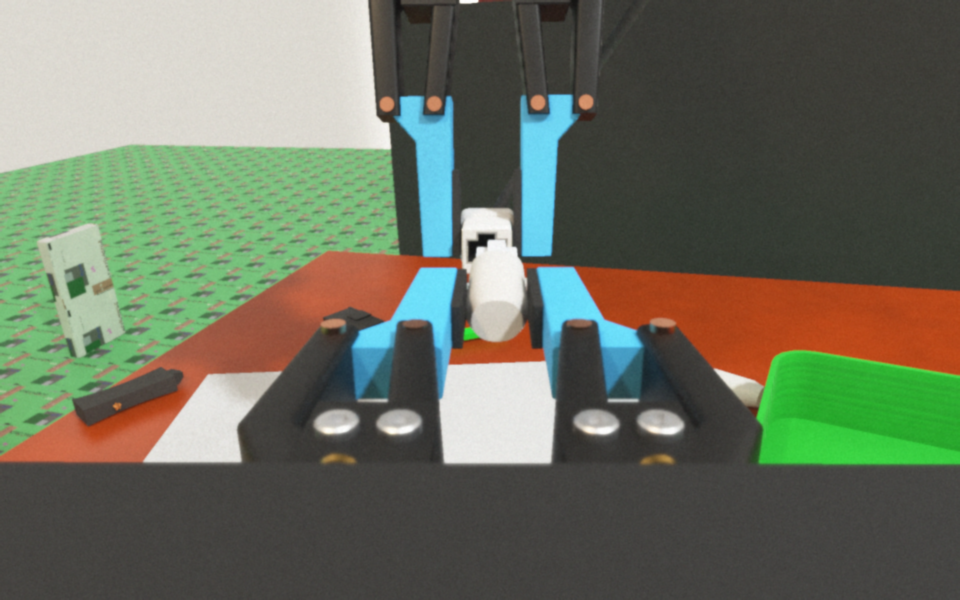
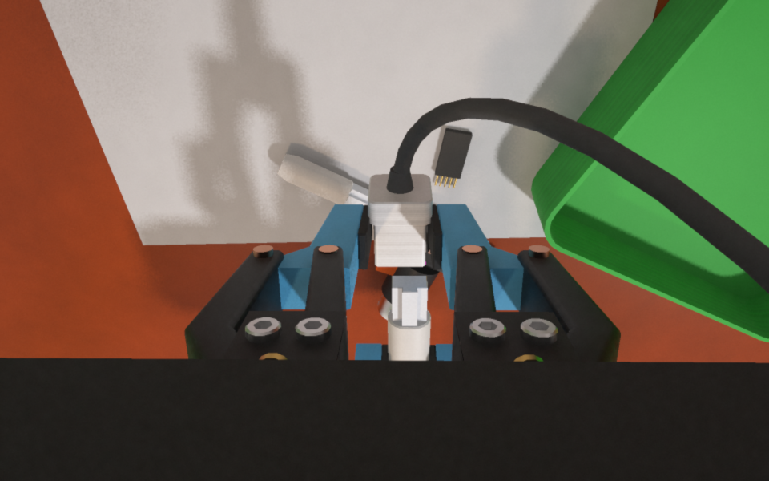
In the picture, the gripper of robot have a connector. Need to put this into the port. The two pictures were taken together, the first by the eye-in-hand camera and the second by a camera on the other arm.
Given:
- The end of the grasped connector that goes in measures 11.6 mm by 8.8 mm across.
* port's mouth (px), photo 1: (486, 251)
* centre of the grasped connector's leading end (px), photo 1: (496, 257)
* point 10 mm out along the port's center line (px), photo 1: (486, 259)
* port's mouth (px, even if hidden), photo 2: (400, 253)
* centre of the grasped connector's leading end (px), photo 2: (409, 281)
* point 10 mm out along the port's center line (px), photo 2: (400, 277)
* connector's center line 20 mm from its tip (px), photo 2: (409, 325)
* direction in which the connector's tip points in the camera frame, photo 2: [-0.02, -0.83, -0.56]
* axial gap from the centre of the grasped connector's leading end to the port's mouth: 10.9 mm
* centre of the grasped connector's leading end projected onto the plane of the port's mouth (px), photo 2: (410, 254)
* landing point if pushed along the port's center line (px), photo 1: (496, 248)

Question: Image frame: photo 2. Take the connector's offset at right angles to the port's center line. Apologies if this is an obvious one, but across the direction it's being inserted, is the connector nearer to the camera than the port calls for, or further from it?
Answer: nearer

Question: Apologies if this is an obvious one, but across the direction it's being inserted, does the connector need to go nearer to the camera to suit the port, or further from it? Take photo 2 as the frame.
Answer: further

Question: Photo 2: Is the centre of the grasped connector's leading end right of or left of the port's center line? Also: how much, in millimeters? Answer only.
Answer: 3.2 mm right

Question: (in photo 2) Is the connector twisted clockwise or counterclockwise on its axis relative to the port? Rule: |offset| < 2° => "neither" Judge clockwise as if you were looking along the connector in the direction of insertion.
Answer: neither
